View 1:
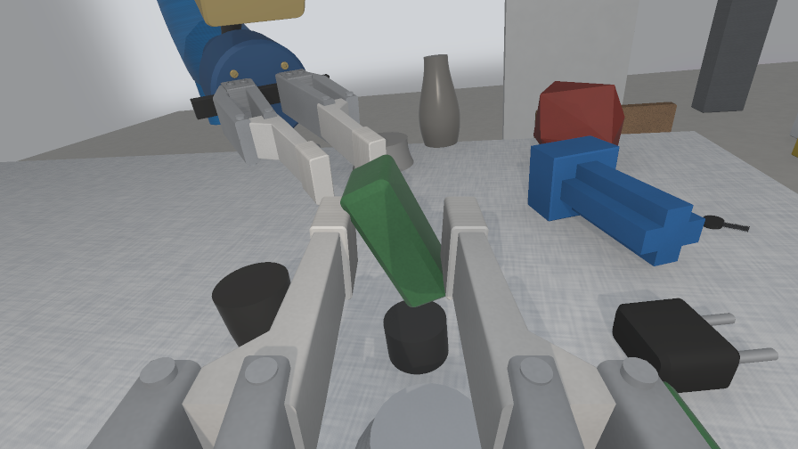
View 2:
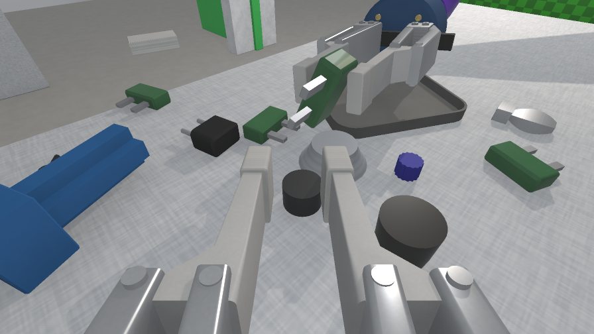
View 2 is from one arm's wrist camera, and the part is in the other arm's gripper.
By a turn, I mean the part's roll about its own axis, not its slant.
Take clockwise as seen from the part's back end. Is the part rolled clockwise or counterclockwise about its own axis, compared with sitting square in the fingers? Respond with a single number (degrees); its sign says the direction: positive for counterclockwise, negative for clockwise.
28
